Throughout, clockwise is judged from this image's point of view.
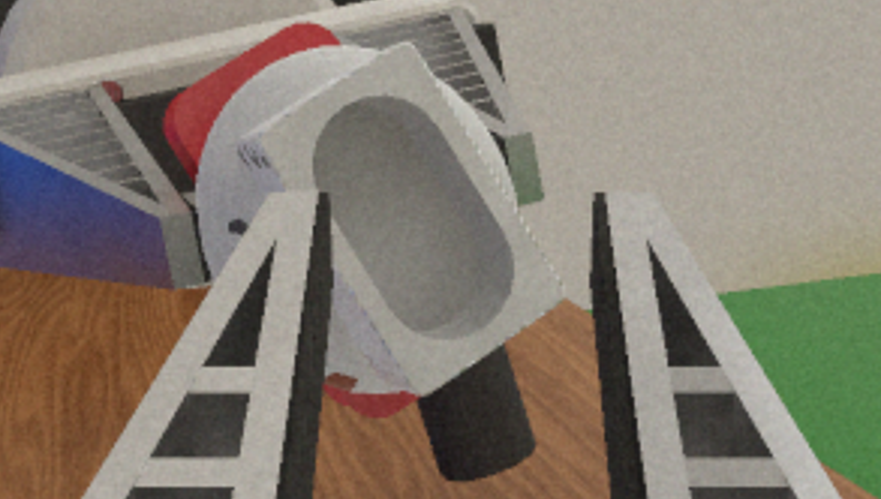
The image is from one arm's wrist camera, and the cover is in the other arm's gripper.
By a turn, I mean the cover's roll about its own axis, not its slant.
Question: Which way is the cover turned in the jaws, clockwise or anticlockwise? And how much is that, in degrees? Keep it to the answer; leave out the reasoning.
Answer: anticlockwise, 20°
